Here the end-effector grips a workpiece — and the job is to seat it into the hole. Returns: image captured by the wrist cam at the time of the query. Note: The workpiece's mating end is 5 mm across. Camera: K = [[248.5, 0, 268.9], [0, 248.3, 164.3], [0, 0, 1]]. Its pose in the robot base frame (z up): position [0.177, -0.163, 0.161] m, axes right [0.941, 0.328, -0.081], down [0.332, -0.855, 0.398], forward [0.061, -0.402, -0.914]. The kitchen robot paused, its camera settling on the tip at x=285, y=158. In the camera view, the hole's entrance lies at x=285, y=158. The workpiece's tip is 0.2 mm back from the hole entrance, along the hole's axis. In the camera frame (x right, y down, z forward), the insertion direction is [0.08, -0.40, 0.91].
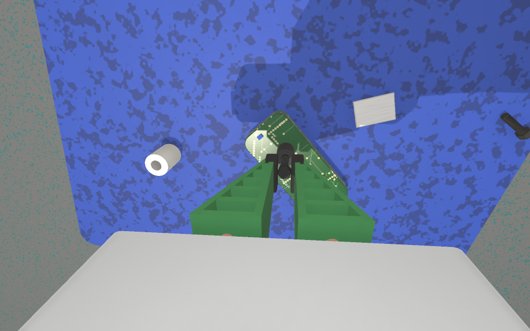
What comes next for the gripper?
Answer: It's lined up and straight, so push it straight in.
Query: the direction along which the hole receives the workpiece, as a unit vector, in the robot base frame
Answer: [0.00, 0.00, -1.00]
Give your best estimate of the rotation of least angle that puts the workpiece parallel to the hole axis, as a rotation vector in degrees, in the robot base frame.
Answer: [0, 0, 0]
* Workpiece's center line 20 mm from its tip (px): x=284, y=170
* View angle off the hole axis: 21.9 deg
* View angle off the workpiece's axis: 22.0 deg
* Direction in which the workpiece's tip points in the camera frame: [0.08, -0.40, 0.91]
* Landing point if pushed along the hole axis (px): x=285, y=158
